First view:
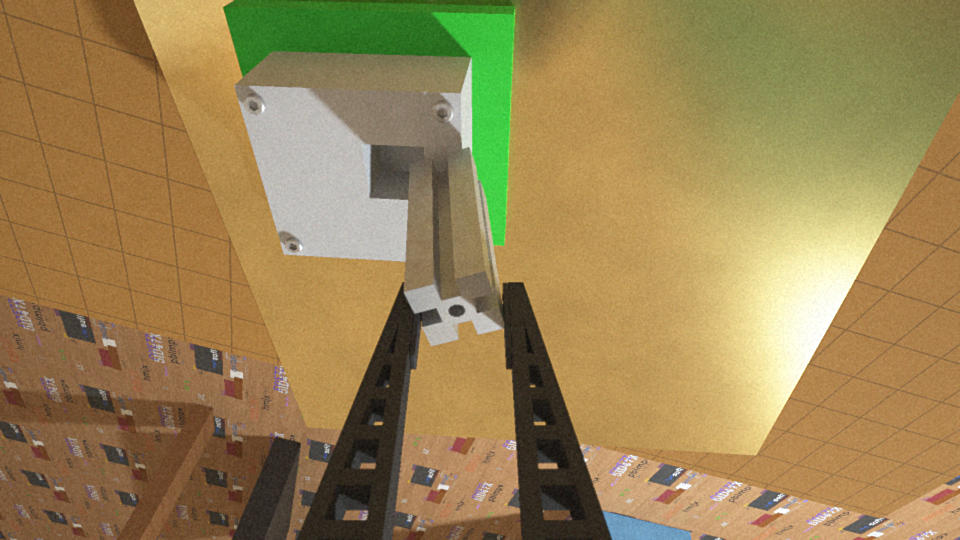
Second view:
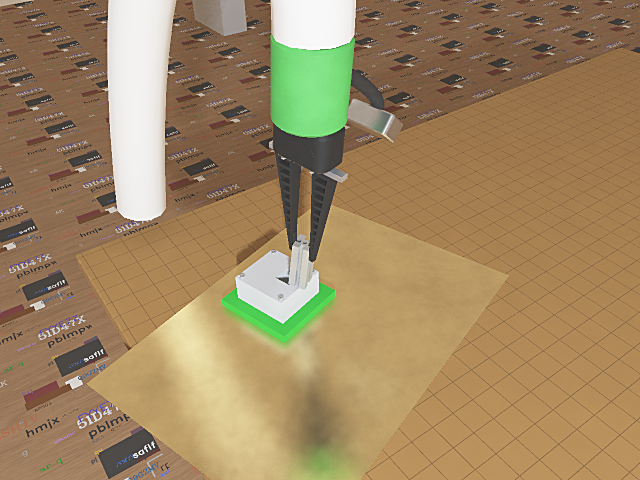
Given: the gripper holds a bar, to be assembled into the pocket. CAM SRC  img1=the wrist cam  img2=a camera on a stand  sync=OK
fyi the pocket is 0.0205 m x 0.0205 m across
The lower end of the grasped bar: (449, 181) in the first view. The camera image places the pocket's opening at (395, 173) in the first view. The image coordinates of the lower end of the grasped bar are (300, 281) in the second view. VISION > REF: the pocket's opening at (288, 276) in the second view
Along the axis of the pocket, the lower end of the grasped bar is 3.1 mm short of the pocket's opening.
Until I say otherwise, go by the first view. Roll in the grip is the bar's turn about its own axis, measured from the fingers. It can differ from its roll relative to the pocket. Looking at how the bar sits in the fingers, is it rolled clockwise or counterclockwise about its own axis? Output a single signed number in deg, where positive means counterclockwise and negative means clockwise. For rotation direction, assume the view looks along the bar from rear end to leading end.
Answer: 16
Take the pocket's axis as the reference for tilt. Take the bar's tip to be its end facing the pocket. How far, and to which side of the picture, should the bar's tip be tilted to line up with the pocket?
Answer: 9° to the right
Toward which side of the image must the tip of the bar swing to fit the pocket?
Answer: Right
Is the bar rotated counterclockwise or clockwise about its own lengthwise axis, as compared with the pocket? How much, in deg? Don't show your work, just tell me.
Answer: Counterclockwise, 16°
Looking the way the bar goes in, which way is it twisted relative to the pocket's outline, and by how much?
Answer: Counterclockwise, 16°
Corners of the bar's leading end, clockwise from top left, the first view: (409, 164), (469, 146), (486, 197), (430, 213)
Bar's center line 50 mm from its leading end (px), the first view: (455, 280)
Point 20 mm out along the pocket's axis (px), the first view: (382, 205)
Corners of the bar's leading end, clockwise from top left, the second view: (295, 272), (311, 278), (304, 290), (288, 283)
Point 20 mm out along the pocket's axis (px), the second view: (287, 263)
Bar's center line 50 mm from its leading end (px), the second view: (303, 250)
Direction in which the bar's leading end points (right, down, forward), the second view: [-0.10, 0.71, 0.69]
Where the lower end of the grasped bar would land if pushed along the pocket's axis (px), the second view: (300, 283)
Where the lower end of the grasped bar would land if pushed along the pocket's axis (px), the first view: (450, 176)
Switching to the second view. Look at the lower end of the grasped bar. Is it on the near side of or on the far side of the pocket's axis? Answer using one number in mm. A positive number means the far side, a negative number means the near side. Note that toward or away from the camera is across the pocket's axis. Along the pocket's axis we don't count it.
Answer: -12.7
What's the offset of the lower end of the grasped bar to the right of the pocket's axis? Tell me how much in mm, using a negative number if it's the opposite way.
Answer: 13.6
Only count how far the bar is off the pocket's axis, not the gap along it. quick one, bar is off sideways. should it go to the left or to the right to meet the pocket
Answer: to the left
